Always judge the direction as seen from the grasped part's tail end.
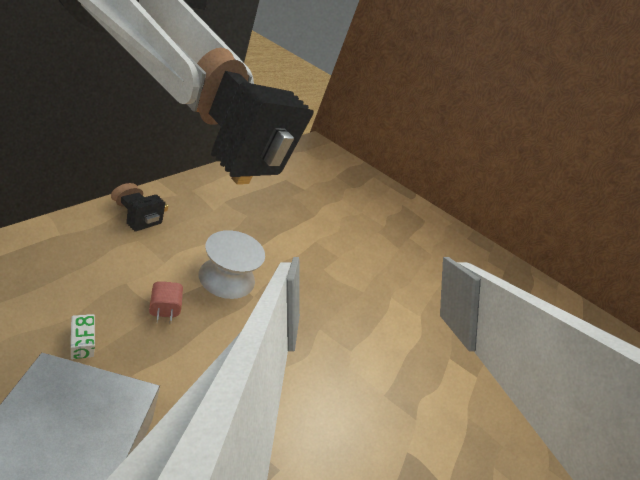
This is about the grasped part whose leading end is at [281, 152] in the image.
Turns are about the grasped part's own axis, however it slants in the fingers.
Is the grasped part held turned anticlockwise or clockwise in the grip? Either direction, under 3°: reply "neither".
anticlockwise
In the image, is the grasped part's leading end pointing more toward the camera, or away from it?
toward
